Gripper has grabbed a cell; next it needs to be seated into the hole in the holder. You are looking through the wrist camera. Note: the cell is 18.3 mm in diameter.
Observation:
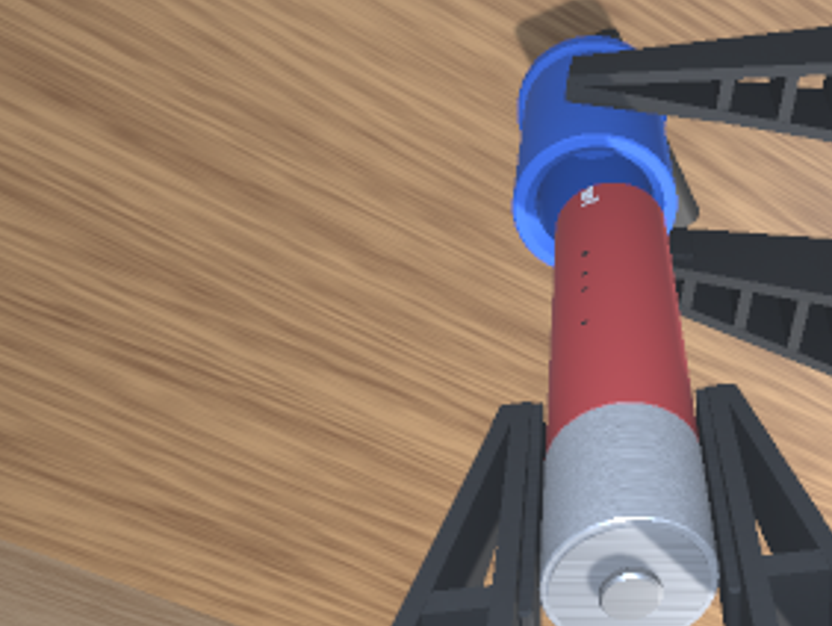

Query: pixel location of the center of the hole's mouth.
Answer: (595, 208)
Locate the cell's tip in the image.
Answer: (610, 229)
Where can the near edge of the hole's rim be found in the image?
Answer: (593, 155)
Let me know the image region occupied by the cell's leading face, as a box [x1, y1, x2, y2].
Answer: [555, 181, 665, 275]
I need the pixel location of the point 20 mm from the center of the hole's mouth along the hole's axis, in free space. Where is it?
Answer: (597, 281)
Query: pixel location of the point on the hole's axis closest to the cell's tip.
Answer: (595, 211)
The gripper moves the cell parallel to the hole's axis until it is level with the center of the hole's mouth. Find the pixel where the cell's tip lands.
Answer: (610, 226)
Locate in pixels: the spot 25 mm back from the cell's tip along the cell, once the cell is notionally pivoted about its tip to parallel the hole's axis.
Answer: (616, 328)
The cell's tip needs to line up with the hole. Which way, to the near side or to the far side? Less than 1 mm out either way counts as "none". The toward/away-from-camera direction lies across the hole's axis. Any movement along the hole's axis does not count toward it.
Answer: Near side
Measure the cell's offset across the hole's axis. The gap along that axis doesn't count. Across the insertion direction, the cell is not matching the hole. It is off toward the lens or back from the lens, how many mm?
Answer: Back from the lens, 4 mm.
